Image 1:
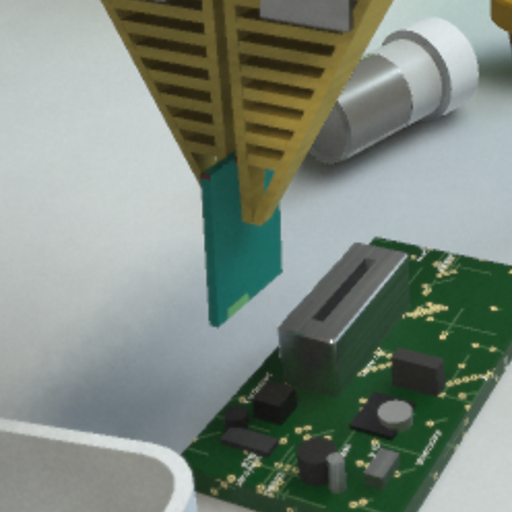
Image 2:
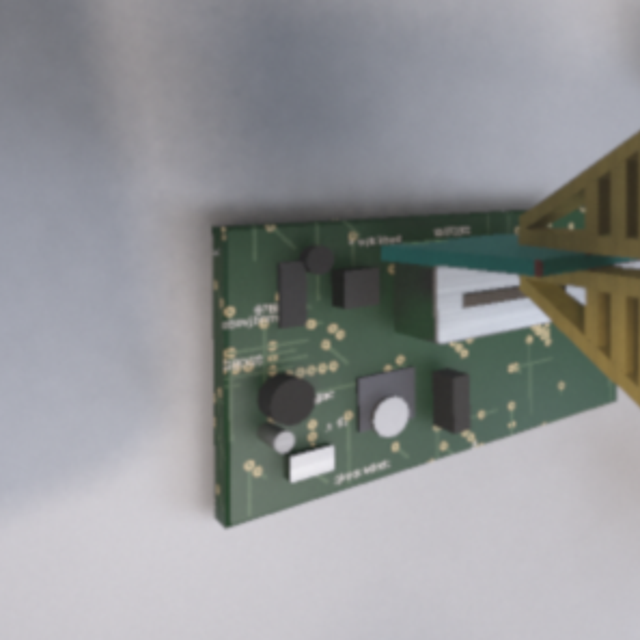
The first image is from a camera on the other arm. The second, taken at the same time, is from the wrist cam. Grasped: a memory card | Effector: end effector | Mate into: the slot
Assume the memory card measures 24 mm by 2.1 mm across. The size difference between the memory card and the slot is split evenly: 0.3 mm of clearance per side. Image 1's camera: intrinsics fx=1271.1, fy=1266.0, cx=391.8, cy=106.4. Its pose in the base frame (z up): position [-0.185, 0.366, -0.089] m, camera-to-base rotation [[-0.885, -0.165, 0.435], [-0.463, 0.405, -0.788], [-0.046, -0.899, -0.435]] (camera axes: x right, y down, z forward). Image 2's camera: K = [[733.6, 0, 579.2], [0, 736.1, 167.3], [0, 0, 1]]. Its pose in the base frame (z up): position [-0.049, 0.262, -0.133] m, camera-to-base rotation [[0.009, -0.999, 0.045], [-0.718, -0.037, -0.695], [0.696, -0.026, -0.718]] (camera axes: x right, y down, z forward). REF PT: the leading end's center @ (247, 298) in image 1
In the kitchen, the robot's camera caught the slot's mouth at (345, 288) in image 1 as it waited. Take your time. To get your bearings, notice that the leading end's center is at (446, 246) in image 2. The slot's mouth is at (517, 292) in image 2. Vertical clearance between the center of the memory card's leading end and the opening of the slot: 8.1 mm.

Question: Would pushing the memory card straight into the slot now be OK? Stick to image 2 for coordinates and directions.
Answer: Not yet. Tilt the memory card's back end 5 degrees toward the camera, pivoting on its leading end. Shift the memory card 6 mm down in the image and 22 mm away from the camera. Then slide it straight in.
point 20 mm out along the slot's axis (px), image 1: (339, 206)
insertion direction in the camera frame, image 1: [0.05, 0.90, 0.44]
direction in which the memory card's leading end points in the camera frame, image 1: [0.00, 0.93, 0.36]
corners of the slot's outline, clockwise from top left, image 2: (462, 293), (566, 277), (566, 291), (462, 308)
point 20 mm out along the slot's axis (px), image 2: (595, 304)
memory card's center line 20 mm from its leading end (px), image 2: (538, 253)
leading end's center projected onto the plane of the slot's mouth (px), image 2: (418, 243)
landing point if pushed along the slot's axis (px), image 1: (251, 332)

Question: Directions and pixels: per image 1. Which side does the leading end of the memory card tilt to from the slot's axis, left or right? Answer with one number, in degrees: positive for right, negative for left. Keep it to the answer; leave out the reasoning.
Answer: -3

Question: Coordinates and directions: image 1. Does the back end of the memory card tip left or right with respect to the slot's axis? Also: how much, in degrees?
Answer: 3 degrees right

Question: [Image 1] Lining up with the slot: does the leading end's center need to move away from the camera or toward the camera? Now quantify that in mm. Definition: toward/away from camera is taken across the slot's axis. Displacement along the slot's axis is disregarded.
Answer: 12 mm away
